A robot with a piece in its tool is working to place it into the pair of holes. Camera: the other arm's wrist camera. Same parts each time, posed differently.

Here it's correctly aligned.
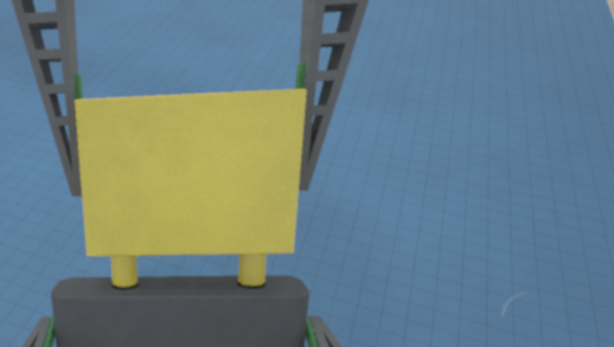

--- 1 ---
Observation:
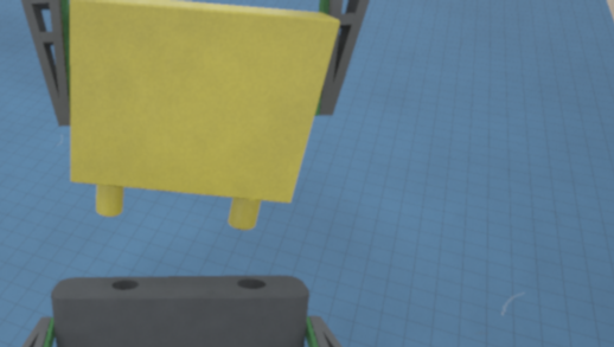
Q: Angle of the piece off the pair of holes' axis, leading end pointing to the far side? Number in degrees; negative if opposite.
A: 13
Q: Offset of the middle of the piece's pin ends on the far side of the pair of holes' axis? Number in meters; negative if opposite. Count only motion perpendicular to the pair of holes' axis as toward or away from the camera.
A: -0.0010
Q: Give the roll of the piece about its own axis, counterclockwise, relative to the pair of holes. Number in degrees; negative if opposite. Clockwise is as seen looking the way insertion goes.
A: 0
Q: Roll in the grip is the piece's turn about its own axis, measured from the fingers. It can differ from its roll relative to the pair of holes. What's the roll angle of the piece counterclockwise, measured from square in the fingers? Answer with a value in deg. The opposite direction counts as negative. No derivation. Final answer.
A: -1
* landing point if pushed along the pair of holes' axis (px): [175, 285]

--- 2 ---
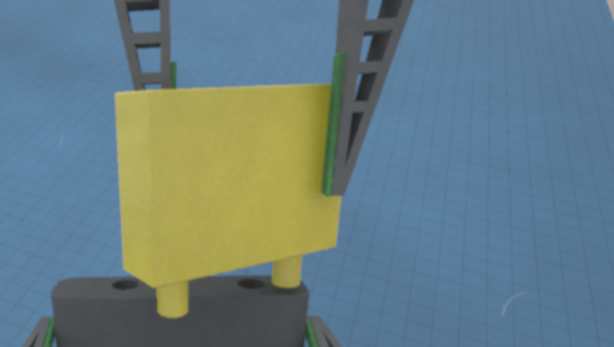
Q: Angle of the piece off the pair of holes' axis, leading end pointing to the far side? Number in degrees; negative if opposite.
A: 0
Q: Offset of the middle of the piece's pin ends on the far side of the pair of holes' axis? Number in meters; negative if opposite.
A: -0.0133
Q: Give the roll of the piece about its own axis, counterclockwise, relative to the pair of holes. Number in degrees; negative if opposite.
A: 32
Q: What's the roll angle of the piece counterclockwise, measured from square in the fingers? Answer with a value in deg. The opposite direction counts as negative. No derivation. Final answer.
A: 31
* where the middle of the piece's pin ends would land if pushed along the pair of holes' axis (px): [232, 302]

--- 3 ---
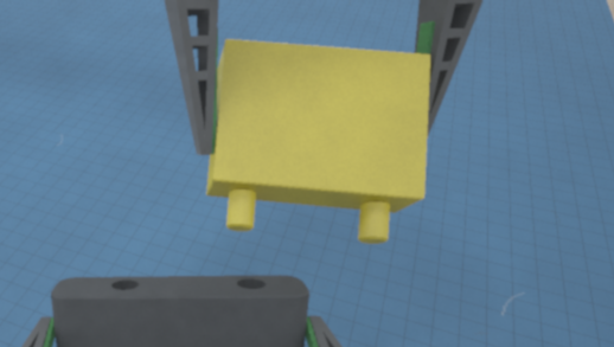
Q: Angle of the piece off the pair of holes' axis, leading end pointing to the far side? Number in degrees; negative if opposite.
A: -28
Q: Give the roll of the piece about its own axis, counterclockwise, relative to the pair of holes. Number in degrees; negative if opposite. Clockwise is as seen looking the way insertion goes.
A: 2
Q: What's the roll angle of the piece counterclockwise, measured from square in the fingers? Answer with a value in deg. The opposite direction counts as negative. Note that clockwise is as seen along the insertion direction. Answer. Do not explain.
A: -9
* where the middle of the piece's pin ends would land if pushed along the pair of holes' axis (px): [301, 281]

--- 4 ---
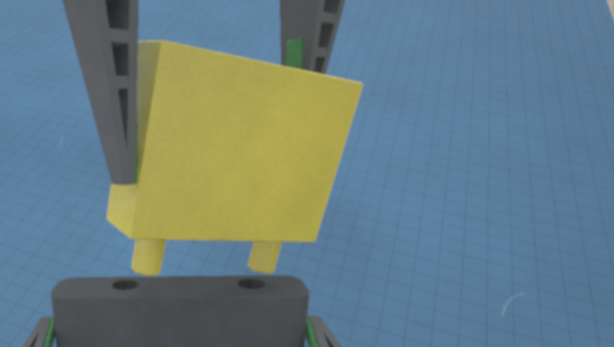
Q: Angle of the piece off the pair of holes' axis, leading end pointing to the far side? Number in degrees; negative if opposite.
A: 0
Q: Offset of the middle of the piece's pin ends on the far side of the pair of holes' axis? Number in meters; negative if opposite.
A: -0.0094
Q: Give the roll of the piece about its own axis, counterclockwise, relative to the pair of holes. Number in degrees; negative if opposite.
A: 29
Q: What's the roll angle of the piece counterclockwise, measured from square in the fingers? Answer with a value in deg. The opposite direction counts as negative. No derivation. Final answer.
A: -13
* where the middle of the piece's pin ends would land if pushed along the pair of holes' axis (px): [206, 295]

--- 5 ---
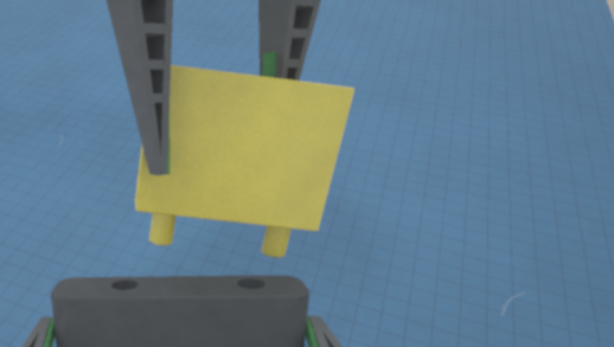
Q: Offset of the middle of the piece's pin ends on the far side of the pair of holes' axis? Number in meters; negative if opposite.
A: 0.0200
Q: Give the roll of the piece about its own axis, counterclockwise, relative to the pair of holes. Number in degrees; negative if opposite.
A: 6
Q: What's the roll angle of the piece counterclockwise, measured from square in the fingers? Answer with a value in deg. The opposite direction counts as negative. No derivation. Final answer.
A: -30
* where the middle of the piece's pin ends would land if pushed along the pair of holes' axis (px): [216, 263]

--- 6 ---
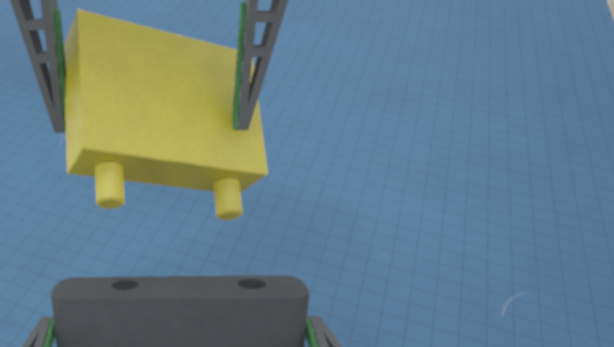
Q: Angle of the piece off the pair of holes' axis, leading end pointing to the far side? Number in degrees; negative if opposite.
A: -33
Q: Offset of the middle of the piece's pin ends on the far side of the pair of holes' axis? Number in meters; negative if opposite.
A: -0.0012
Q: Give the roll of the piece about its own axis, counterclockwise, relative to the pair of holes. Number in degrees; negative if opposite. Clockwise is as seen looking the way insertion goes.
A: 29
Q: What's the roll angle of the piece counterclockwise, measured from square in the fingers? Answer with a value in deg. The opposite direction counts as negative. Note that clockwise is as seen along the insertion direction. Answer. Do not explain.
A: 27
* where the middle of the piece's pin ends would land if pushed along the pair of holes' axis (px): [174, 285]

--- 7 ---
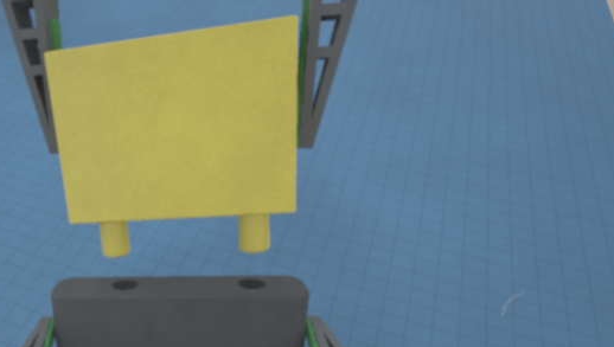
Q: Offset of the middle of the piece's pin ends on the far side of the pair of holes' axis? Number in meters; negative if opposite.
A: -0.0096
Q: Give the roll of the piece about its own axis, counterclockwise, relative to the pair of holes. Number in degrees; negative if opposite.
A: -8
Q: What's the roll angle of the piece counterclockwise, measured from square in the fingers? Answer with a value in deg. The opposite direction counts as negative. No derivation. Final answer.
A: 0
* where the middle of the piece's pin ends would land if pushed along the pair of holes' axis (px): [183, 296]
